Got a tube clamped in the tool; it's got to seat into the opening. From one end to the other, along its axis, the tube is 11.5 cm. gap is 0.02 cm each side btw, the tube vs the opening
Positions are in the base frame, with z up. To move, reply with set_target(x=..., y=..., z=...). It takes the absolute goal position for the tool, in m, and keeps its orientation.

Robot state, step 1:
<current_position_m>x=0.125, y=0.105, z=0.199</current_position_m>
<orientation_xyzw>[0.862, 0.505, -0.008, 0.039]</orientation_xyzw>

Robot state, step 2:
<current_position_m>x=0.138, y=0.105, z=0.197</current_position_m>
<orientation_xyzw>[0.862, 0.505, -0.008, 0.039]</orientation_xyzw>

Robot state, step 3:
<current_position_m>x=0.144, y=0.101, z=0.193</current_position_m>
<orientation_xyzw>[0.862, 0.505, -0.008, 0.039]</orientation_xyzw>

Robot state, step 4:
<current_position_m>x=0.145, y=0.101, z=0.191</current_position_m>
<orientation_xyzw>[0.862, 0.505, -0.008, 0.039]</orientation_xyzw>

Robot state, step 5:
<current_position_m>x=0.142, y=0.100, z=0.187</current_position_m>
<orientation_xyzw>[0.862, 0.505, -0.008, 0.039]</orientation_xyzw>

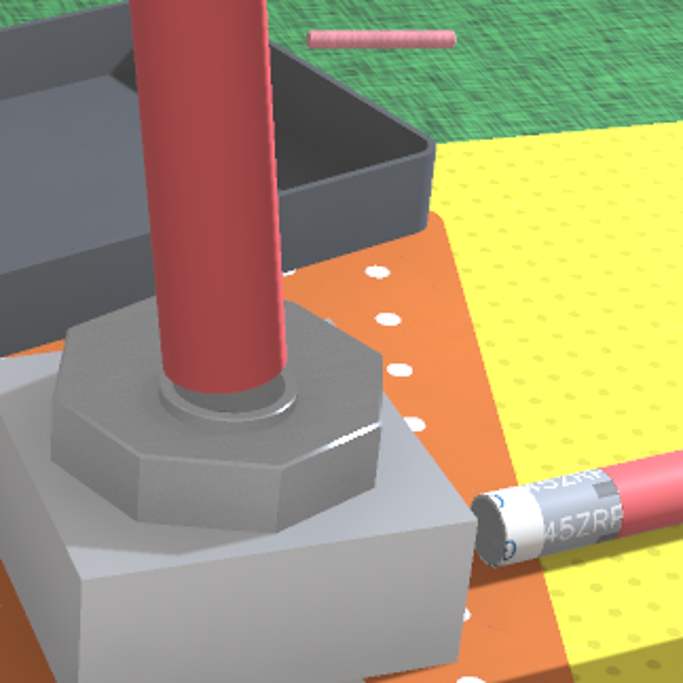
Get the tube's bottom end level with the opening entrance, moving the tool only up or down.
set_target(x=0.142, y=0.100, z=0.156)
